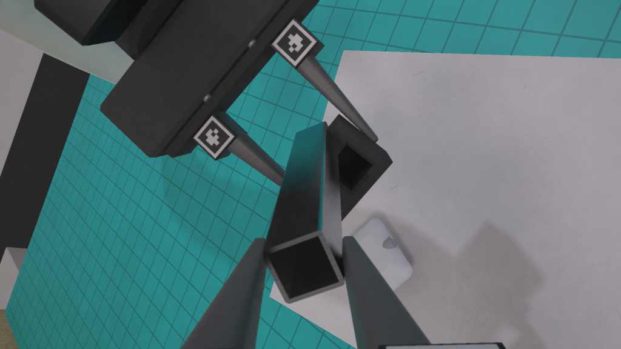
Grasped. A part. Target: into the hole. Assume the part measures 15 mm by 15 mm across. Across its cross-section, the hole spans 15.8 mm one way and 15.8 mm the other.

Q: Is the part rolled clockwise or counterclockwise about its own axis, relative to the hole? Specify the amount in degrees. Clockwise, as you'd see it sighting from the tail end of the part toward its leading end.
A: Clockwise, 29°
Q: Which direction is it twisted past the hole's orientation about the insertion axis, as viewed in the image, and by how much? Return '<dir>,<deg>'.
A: clockwise,29
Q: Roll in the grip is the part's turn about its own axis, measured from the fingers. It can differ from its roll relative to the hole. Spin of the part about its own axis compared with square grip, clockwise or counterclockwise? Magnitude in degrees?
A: Counterclockwise, 22°
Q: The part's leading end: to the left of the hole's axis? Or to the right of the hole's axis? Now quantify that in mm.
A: Left, 14.9 mm
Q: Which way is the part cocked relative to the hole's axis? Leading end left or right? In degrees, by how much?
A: Right, 2°
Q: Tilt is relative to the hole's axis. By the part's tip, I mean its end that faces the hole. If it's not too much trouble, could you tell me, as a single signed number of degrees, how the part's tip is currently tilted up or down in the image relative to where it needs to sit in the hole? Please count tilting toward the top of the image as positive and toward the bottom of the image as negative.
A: +2°
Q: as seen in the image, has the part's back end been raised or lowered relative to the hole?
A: it's been lowered.
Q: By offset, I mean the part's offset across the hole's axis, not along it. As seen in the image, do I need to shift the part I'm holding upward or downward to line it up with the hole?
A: downward
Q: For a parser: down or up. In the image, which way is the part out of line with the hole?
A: up
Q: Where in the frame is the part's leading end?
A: (316, 141)
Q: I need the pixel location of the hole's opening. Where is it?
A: (349, 169)
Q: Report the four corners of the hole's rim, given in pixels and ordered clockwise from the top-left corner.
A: (346, 145), (373, 166), (351, 191), (324, 171)
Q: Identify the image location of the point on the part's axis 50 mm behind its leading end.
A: (312, 179)
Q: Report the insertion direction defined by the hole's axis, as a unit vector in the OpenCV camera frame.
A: [0.01, -0.29, 0.96]
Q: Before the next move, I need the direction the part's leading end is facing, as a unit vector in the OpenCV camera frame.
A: [0.04, -0.33, 0.94]
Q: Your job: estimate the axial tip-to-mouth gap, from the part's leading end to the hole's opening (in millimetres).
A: 0.7 mm
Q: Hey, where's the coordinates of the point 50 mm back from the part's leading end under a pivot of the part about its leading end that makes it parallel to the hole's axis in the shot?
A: (317, 173)
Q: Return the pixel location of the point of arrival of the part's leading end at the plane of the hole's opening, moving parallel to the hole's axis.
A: (316, 141)
